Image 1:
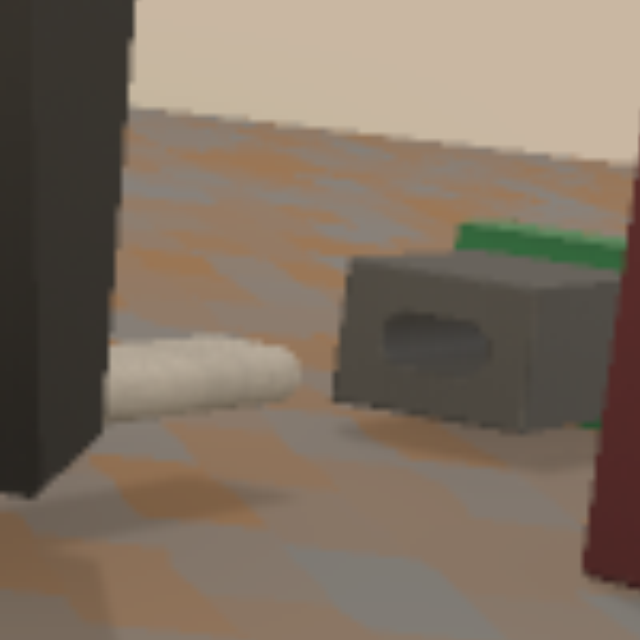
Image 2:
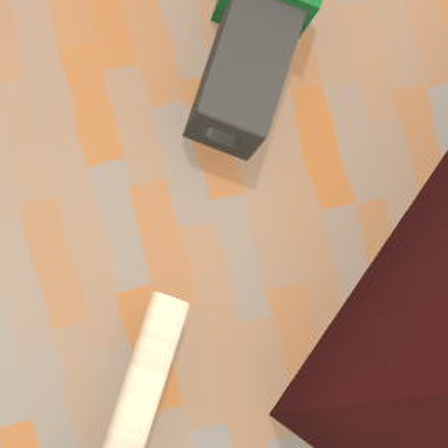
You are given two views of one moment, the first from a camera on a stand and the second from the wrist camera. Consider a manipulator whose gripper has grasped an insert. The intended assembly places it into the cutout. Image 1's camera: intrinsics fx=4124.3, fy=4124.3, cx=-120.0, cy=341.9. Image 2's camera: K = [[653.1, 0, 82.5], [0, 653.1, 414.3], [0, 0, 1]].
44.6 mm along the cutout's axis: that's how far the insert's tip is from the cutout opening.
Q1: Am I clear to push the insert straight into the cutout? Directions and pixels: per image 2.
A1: Yes. It's lined up and straight, so guide it straight in.
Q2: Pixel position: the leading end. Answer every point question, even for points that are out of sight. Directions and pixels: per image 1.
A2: [243, 369]
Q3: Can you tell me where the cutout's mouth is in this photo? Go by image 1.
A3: [433, 345]
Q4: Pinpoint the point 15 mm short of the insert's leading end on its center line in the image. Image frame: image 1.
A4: [169, 377]
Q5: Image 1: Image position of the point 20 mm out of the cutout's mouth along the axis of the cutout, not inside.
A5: [353, 355]
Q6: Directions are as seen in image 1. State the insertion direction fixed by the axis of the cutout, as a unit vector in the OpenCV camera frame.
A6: [0.47, -0.04, 0.88]
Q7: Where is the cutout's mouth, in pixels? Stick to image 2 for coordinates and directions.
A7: [223, 137]
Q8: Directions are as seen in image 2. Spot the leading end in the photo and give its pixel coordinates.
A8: [170, 299]
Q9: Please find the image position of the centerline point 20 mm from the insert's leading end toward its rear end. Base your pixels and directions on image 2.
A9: [147, 373]
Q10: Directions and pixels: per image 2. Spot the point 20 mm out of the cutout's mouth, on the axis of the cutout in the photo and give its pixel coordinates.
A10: [199, 209]
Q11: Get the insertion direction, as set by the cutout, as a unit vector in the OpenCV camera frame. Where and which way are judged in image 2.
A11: [0.31, -0.95, 0.08]
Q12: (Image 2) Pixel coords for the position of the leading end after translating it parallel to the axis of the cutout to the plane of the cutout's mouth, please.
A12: [222, 138]
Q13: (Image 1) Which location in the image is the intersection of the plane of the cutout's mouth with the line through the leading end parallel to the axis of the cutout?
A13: [433, 346]
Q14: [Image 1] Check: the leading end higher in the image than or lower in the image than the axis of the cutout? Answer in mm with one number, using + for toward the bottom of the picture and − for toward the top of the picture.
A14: 0.1
